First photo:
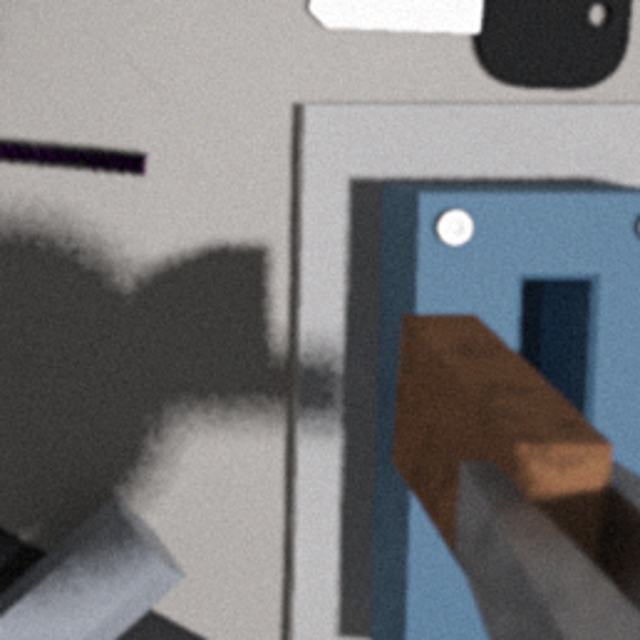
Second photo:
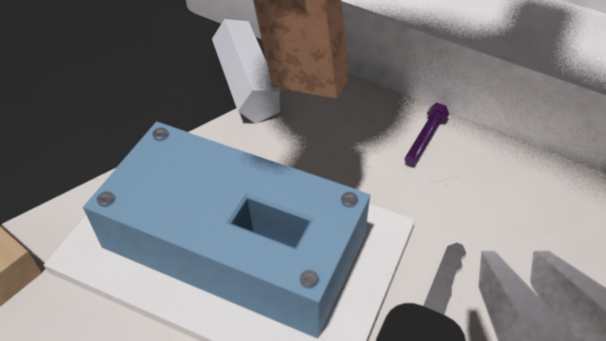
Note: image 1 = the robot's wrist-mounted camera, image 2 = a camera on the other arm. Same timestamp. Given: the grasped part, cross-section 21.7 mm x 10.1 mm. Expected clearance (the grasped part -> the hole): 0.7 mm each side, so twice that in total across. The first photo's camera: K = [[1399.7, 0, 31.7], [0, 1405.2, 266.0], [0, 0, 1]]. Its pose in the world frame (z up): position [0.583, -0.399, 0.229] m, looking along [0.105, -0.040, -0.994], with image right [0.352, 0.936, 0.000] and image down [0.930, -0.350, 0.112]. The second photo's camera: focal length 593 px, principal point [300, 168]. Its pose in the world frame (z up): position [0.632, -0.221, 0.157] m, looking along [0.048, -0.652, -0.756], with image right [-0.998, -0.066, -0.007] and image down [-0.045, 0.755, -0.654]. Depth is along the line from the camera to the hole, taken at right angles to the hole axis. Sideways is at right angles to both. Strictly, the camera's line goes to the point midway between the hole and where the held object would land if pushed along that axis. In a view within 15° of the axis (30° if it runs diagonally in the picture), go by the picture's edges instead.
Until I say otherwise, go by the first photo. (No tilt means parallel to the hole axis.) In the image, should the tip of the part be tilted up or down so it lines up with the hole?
down

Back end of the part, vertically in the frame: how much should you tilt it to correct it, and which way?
7°, up

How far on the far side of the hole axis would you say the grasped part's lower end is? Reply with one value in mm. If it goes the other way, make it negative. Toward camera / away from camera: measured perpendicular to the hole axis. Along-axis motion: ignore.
-27

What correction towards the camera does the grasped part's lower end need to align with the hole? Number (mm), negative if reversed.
-27

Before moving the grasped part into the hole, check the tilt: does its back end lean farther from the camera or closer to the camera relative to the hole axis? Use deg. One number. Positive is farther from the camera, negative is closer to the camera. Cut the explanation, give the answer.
4

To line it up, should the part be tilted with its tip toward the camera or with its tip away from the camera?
Tilt it 4° with its tip away from the camera.
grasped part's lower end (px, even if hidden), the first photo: [430, 385]
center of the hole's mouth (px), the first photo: [555, 349]
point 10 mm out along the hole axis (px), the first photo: [579, 360]
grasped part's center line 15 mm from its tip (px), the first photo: [462, 424]
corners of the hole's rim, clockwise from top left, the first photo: [523, 280], [593, 280], [587, 418], [518, 418]
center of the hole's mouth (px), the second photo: [270, 220]
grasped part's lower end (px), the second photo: [310, 85]
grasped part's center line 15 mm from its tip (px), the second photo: [304, 44]
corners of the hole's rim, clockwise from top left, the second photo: [247, 196], [310, 219], [295, 246], [230, 221]
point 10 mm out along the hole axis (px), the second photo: [268, 201]
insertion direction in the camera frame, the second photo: [0.01, 0.65, 0.76]
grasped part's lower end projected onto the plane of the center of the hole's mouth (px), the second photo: [310, 157]
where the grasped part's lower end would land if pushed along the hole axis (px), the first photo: [373, 345]
